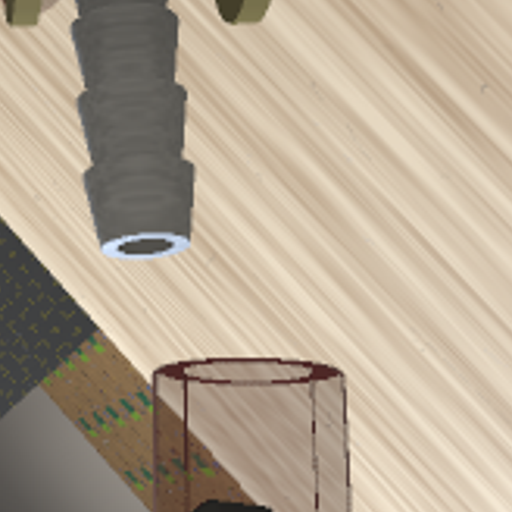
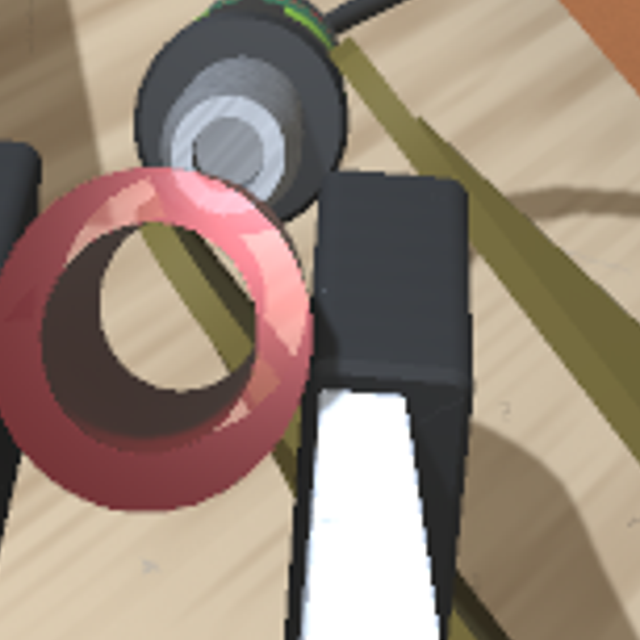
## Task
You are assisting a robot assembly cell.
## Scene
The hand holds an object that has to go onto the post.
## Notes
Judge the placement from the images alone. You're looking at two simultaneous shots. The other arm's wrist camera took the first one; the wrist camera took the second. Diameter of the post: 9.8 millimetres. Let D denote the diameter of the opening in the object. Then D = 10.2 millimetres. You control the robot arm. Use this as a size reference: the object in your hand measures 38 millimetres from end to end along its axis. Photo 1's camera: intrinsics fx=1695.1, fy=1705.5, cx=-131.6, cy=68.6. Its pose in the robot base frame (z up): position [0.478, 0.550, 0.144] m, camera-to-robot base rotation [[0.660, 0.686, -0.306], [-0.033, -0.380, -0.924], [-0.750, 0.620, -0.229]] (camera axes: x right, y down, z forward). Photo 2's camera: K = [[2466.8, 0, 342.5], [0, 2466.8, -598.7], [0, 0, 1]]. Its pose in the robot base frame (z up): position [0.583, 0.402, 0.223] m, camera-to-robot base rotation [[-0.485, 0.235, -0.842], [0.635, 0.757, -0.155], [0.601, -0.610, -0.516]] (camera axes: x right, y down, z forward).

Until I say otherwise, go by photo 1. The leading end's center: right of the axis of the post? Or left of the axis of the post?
Right
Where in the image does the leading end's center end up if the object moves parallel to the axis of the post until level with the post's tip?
(230, 228)
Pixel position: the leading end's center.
(247, 372)
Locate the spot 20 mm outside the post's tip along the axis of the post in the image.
(168, 485)
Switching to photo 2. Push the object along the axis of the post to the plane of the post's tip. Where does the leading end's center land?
(192, 274)
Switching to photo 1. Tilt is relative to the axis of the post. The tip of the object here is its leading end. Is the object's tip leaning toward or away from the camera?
It's leaning toward the camera.
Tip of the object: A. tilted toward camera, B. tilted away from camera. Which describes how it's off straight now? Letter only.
A
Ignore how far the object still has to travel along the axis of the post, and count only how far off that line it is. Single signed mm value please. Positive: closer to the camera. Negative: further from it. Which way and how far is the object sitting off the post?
3.3
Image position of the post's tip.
(145, 246)
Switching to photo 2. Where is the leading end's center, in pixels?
(183, 301)
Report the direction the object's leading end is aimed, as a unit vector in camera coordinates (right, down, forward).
[-0.02, 0.30, 0.95]
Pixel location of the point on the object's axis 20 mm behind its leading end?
(167, 317)
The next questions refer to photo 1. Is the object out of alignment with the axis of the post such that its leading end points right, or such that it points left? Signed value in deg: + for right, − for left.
+5
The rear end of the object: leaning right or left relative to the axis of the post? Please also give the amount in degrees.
5° left
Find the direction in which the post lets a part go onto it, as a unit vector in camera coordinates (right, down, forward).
[-0.03, -0.92, 0.38]
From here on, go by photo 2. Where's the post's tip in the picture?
(228, 154)
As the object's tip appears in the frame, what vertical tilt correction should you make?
Tip tilted up
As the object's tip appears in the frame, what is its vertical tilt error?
Tip tilted down
